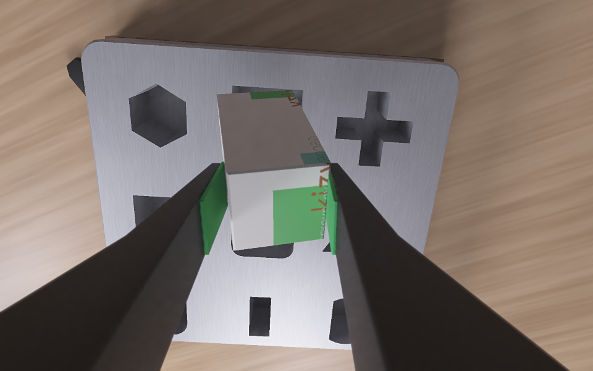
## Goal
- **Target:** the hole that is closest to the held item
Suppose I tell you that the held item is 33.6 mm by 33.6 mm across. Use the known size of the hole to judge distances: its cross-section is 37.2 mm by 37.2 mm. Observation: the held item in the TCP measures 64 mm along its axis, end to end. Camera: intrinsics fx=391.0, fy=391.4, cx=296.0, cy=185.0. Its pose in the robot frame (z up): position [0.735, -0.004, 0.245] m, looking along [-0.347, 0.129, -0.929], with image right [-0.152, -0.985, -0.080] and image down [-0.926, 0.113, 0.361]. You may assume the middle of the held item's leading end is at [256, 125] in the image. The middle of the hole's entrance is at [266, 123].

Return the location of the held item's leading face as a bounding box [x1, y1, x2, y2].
[218, 90, 290, 158]

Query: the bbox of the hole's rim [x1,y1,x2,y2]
[232, 85, 304, 158]

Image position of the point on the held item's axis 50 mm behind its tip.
[273, 187]

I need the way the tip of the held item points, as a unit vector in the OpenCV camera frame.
[-0.21, -0.57, 0.79]

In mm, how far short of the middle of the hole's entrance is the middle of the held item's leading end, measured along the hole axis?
Unclear when looking along the axis: about 23 to 45 mm. A look from the side would help.

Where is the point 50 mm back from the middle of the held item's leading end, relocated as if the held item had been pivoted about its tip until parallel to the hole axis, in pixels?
[242, 158]

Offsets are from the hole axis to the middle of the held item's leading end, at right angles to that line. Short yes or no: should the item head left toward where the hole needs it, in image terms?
No

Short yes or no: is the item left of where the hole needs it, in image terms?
Yes

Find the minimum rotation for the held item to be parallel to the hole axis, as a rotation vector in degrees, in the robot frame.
[-10, 16, 1]

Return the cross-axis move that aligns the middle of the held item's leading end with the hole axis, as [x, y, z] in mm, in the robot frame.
[-5.2, -2.3, -0.3]

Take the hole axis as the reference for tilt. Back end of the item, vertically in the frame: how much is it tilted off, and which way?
14°, down

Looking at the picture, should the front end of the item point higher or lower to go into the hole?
lower

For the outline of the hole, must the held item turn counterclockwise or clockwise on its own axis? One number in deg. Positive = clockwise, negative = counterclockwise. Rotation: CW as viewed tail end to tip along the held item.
4

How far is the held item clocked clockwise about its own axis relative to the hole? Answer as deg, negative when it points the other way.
-4

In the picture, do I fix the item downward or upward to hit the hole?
Fix it downward in the picture.

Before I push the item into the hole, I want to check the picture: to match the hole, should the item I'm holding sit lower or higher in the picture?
lower

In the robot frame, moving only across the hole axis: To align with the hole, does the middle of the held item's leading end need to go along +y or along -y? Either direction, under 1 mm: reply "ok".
-y

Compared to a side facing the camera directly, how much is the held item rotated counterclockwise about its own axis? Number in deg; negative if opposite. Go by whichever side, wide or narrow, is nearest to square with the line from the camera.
-12
